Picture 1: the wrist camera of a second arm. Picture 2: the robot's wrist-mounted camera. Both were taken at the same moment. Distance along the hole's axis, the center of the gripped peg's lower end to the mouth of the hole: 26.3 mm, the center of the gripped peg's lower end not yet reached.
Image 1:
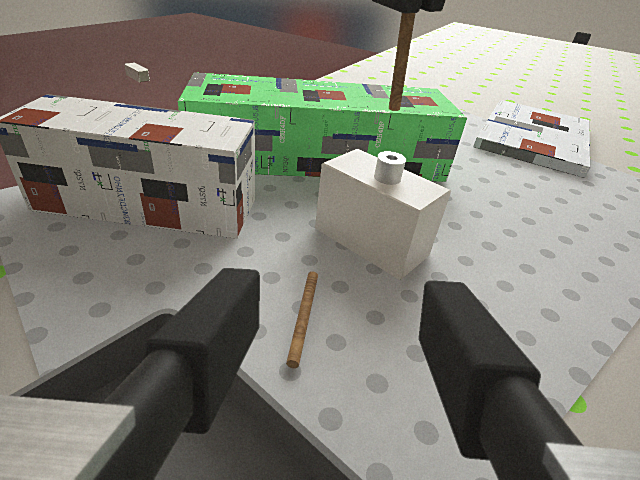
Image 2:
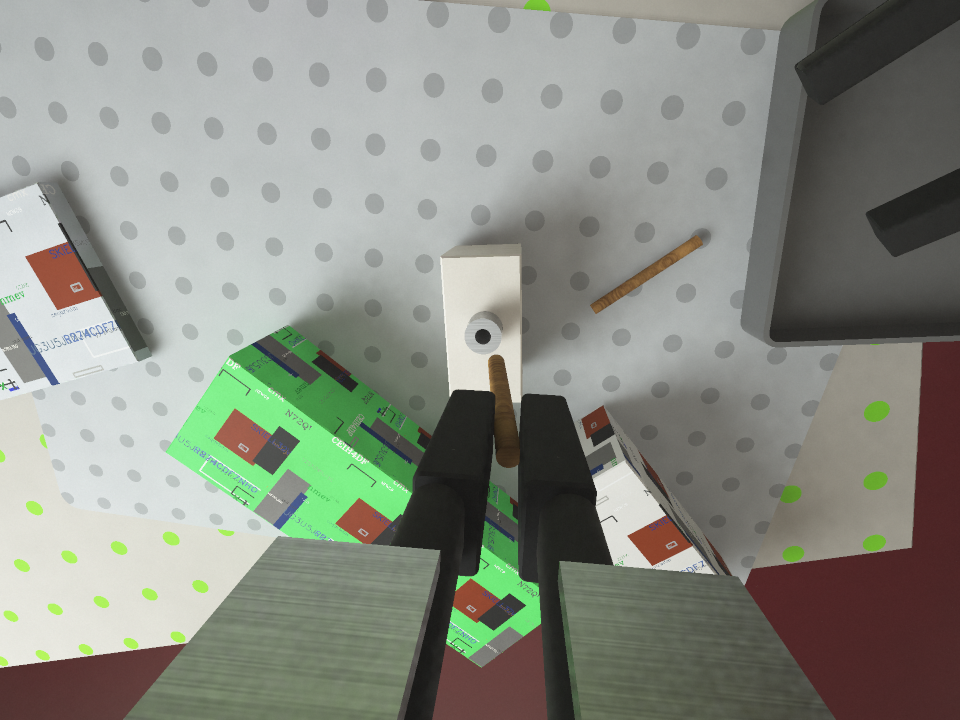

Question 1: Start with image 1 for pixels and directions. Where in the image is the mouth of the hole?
(391, 157)
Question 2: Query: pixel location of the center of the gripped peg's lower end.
(394, 108)
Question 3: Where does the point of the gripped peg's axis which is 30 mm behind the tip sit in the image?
(404, 38)
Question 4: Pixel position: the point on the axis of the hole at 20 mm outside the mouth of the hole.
(400, 119)
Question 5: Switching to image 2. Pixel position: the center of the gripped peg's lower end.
(496, 362)
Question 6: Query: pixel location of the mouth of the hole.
(482, 336)
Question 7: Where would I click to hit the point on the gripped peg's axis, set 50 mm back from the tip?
(507, 441)
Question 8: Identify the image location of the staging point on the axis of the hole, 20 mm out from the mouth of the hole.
(478, 353)
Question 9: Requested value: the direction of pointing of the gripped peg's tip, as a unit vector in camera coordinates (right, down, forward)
[-0.01, -0.34, 0.94]
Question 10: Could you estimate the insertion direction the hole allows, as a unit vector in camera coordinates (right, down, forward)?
[0.09, -0.34, 0.94]
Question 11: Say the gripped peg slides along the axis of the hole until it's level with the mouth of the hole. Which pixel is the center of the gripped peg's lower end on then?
(499, 338)
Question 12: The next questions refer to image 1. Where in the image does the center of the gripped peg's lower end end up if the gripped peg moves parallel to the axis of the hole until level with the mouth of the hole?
(383, 160)
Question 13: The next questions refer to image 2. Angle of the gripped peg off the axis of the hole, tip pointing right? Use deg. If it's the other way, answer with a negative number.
-6
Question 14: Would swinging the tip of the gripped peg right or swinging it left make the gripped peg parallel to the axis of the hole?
right
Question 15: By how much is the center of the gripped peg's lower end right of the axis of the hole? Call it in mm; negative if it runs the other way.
6
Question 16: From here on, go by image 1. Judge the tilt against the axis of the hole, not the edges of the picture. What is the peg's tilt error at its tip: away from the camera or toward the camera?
The tip is off by 5° away from the camera.
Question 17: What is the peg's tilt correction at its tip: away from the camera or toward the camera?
The tip needs 5° toward the camera.
